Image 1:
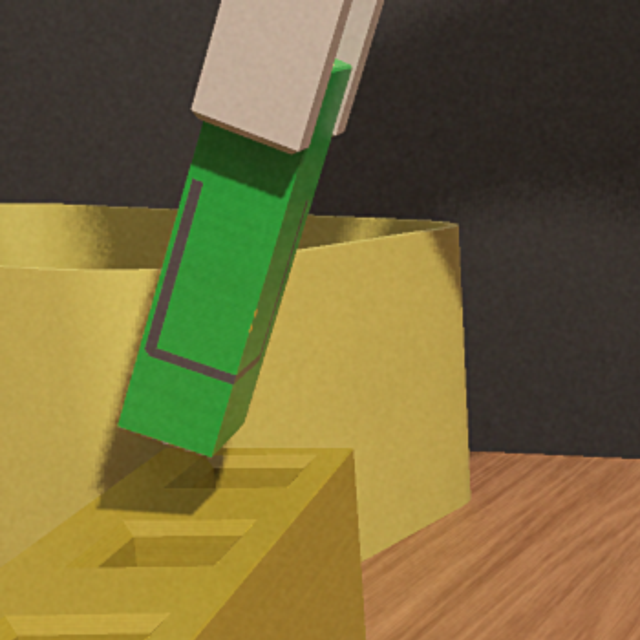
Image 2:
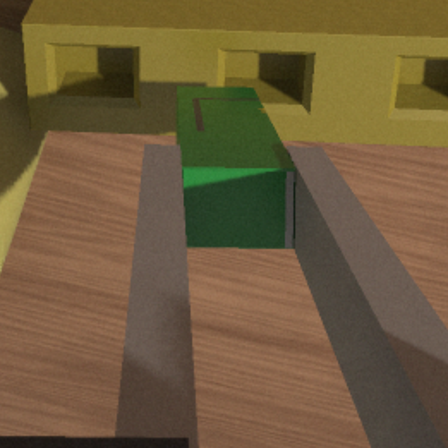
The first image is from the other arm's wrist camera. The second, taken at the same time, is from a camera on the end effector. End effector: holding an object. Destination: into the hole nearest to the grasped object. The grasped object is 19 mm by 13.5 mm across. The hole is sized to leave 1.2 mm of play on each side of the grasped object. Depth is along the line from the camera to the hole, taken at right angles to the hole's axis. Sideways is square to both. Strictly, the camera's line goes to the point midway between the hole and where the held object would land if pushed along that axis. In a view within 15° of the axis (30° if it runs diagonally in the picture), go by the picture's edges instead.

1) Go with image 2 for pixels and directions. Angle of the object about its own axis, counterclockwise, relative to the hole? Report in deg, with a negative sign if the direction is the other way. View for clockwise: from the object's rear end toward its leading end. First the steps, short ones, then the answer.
Across its leading end, its midline runs from (176, 112) to (252, 113)
Matched to the hole, that would run from (176, 112) to (252, 113)
So it's rolled about 0°
Answer: 0
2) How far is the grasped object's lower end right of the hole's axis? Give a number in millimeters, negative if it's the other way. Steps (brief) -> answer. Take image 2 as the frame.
Leading end at (214, 113), hole at (264, 82)
Gap along the axis ≈ 14.5 mm
Pushed straight in, it lands at (214, 80)
Its miss has a component of 50.0 px left
Scale that way ≈ 3.75 px/mm
Offset = 50.0 / 3.75 = 13.3 mm
Answer: -13.3
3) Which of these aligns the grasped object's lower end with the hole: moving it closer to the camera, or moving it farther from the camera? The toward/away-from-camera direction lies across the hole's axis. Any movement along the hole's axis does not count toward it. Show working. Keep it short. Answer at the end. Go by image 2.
Image 2: leading end at (214, 113), hole at (264, 82)
Image 1: leading end at (182, 427), hole at (166, 542)
Let g be the gap along the axis, d the offset away from image 2's camera, and s the offset to the right in image 2
s ≈ -13.3 mm
In image 2 it looks 6.3 mm out along the axis: 0.55 g + 0.83 d + 0.05 s = 6.3
In image 1 it looks 17.3 mm out along the axis: 0.97 g + 0.05 d - 0.25 s = 17.3
Solving: g = 14.5 mm, d = -1.2 mm
Answer: Farther
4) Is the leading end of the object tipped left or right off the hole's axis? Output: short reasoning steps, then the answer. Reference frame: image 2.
Leading end at (214, 113)
50 mm back along its center line: (233, 187)
If it were straight, that would be at (213, 276)
The difference has a component of 24.7 px right
At about 5.52 px/mm, that's 24.7 / 5.52 = 4.5 mm
Its rear end leans asin(4.5 / 50) = 5° that way, so its leading end points left
Answer: Left
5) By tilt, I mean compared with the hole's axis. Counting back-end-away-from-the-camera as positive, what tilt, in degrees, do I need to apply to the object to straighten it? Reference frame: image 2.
20 degrees
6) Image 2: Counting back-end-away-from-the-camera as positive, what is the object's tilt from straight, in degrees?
-20 degrees
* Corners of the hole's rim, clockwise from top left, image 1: (84, 563), (132, 523), (240, 522), (203, 562)
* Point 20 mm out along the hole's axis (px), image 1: (152, 408)
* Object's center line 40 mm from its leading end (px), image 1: (255, 178)
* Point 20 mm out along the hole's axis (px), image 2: (269, 129)
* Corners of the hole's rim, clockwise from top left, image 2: (225, 55), (307, 58), (302, 109), (223, 106)
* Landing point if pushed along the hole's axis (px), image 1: (191, 518)
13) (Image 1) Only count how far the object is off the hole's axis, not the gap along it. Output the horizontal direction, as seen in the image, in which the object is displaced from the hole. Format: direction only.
right
